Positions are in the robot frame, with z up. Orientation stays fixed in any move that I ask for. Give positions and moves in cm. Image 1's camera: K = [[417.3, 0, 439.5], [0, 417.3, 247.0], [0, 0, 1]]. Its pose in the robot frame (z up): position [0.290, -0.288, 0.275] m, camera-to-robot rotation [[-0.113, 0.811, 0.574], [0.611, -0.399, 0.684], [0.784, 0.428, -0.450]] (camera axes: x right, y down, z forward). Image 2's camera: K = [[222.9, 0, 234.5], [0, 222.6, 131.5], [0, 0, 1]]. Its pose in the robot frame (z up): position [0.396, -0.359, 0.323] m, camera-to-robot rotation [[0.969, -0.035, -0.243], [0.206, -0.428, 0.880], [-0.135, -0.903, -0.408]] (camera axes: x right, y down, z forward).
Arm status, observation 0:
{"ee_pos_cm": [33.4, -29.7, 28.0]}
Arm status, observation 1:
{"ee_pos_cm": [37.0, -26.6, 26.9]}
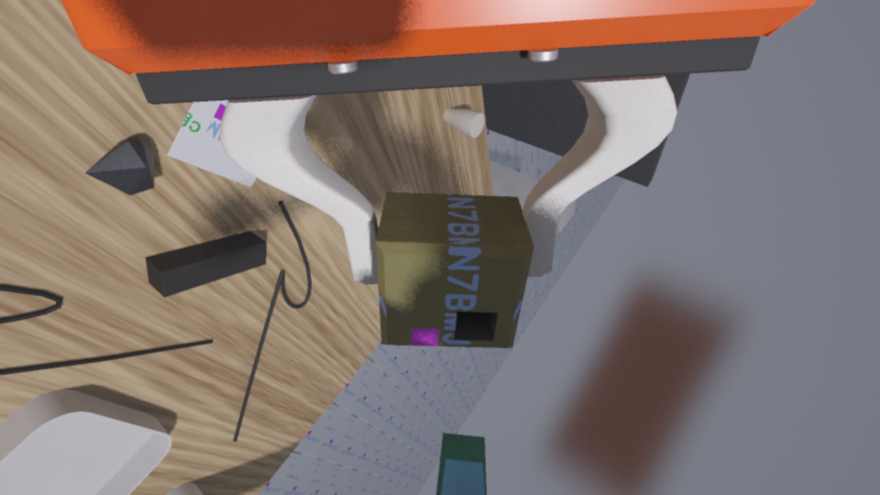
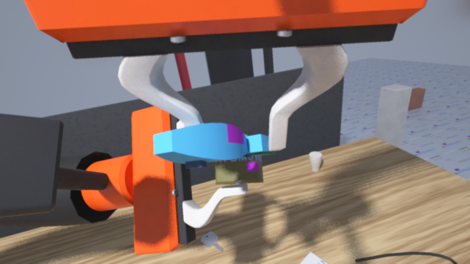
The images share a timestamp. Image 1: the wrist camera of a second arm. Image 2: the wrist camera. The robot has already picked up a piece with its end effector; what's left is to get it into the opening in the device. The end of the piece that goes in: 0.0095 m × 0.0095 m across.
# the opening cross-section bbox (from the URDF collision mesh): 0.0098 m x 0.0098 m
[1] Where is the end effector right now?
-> [37.0, -26.6, 26.9]
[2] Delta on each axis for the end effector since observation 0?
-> [3.6, 3.1, -1.1]
